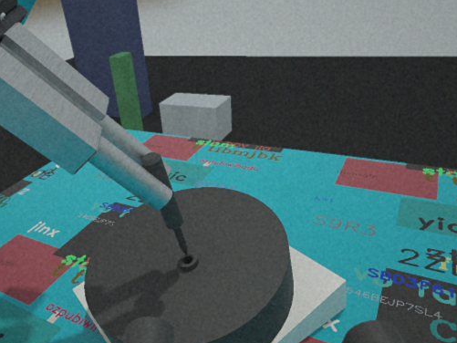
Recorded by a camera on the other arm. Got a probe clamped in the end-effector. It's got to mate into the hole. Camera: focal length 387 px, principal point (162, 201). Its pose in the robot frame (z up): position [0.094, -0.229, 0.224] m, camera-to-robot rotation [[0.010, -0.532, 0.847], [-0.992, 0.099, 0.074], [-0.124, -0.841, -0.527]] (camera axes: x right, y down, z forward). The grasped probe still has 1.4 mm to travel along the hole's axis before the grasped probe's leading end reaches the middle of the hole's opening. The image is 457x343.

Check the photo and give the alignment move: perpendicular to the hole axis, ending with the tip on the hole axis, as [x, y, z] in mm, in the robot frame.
[-2.5, 0.1, -0.3]

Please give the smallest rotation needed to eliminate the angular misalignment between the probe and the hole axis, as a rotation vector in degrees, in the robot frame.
[0, 0, 0]

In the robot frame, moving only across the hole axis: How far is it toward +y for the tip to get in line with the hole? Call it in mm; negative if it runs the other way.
0.1

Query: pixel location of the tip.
(186, 254)

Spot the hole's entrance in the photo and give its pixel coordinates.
(187, 259)

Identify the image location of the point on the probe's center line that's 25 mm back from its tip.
(176, 228)

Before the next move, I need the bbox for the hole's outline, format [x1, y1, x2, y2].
[181, 254, 192, 263]

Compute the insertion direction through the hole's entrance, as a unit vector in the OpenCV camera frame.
[0.29, 0.75, 0.60]

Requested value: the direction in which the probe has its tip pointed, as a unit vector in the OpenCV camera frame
[0.29, 0.75, 0.60]

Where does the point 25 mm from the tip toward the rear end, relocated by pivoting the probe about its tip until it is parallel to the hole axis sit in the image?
(176, 228)

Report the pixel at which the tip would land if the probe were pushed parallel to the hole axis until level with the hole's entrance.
(187, 256)

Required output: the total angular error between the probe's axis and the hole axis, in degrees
0 degrees
